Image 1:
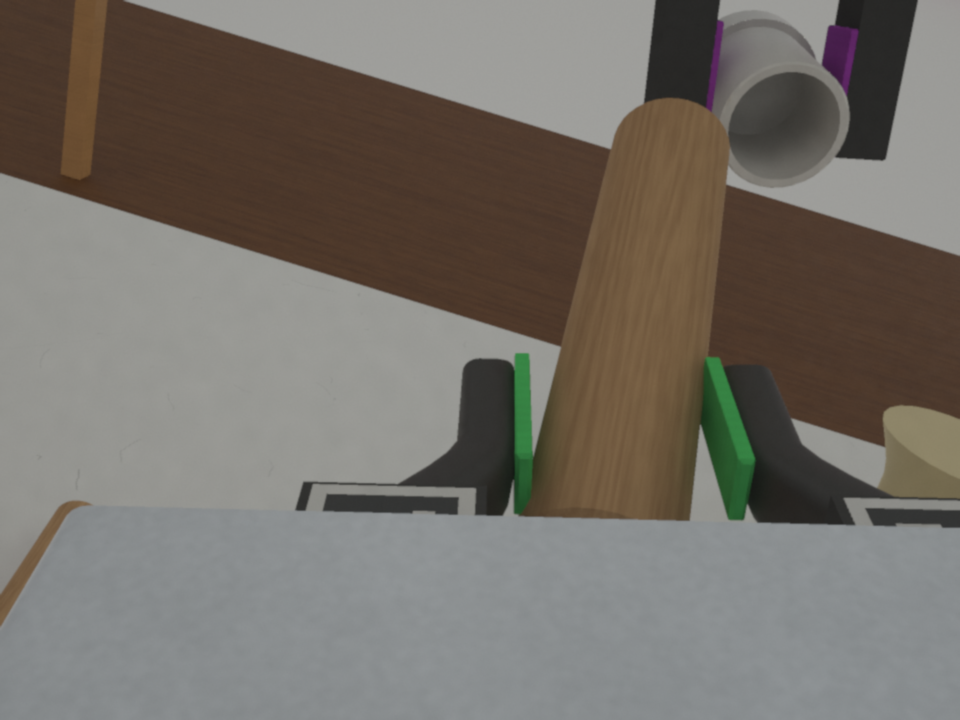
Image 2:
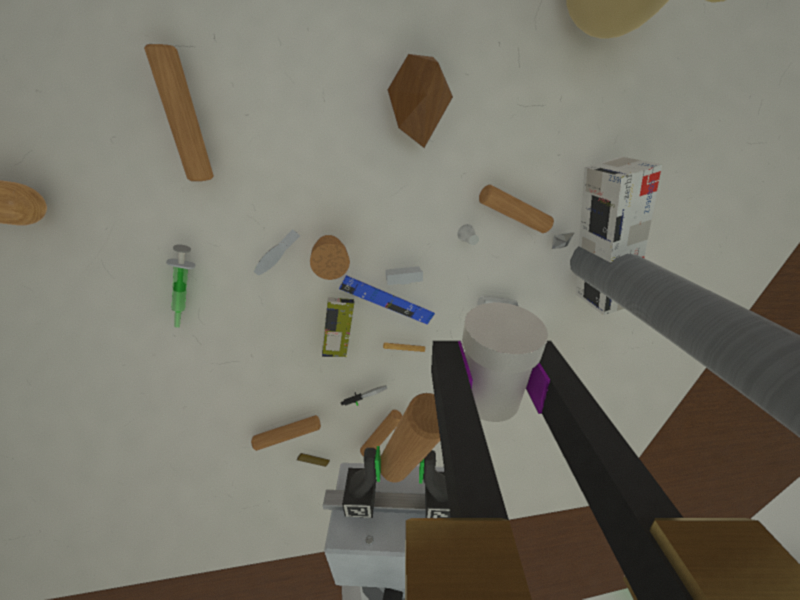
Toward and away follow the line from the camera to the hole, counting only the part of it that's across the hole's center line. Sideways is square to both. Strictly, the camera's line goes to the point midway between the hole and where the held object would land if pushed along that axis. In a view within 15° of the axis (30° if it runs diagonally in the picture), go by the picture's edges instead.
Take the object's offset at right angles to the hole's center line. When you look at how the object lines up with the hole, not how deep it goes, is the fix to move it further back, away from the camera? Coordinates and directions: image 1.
Yes
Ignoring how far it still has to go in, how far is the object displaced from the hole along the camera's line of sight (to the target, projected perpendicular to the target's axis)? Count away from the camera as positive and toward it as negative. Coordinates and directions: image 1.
-13 mm
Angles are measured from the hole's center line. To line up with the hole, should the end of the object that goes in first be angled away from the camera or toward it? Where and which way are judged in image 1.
away
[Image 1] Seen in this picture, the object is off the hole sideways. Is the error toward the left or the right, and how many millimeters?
Toward the left, 17 mm
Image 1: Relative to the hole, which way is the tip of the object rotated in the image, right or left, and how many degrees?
Right, 18 degrees
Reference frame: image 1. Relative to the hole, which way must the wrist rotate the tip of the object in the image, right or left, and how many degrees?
Left, 18 degrees
